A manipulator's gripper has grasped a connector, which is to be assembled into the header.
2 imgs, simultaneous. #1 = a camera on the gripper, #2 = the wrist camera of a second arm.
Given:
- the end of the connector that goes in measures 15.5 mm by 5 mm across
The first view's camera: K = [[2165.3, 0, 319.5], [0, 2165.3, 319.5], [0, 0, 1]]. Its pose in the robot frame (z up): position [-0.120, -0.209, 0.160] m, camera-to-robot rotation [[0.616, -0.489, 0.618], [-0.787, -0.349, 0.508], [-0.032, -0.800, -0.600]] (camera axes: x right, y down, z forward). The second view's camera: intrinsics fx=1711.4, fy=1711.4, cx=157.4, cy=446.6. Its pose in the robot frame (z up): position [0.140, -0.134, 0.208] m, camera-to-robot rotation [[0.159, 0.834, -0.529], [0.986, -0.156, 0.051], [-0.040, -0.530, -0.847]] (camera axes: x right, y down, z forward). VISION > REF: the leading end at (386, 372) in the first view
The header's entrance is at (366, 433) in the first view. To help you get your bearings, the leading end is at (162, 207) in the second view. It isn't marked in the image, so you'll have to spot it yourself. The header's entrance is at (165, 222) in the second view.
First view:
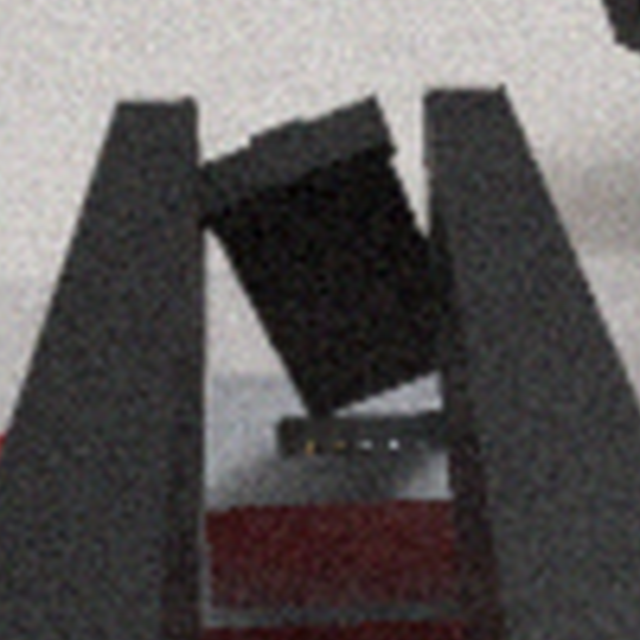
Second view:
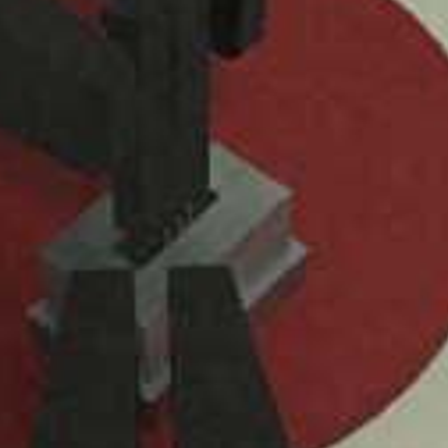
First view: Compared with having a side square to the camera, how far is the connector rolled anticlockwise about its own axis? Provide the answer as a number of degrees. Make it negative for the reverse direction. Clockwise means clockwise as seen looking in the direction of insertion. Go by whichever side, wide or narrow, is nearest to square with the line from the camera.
-4.6
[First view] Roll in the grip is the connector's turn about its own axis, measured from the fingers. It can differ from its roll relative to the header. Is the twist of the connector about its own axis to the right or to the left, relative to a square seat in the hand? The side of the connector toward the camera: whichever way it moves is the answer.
right
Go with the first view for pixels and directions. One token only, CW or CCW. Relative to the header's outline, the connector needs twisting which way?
CW
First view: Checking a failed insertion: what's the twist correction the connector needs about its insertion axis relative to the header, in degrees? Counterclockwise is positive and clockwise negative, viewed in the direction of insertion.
-10.1°
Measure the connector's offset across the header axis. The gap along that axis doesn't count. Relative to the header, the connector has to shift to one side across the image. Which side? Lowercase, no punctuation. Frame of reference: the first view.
left
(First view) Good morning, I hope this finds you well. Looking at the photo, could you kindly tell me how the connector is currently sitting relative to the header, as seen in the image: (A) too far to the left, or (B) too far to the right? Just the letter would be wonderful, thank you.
B
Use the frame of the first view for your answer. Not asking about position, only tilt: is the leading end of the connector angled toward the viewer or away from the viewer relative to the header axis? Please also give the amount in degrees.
away, 13.2°
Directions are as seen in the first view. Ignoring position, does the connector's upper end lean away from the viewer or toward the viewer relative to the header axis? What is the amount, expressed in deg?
toward, 13.2°
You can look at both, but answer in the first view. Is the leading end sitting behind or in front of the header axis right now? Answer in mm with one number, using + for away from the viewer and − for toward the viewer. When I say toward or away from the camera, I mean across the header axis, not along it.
1.4
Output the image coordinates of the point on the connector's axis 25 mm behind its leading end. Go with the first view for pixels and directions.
(299, 187)
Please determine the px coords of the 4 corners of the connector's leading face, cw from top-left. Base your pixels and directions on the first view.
(299, 383), (459, 320), (474, 359), (311, 424)
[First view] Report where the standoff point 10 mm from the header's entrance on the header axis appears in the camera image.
(363, 345)
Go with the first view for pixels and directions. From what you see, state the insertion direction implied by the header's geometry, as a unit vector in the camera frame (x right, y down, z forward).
[0.03, 0.80, 0.60]
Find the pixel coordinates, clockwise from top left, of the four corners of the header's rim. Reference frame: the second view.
(108, 248), (190, 175), (222, 196), (140, 270)
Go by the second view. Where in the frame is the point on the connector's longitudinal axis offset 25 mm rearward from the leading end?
(159, 21)
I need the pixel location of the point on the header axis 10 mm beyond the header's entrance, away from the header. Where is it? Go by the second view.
(162, 171)
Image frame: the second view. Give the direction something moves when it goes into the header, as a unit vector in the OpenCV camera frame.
[0.04, 0.53, 0.85]
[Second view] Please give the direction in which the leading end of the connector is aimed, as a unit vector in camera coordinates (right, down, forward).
[0.01, 0.79, 0.61]
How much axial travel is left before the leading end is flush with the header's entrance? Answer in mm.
5.8 mm
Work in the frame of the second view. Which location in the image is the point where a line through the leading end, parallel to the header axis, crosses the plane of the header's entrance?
(164, 236)
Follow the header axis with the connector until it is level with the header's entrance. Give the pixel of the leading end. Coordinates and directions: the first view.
(386, 422)
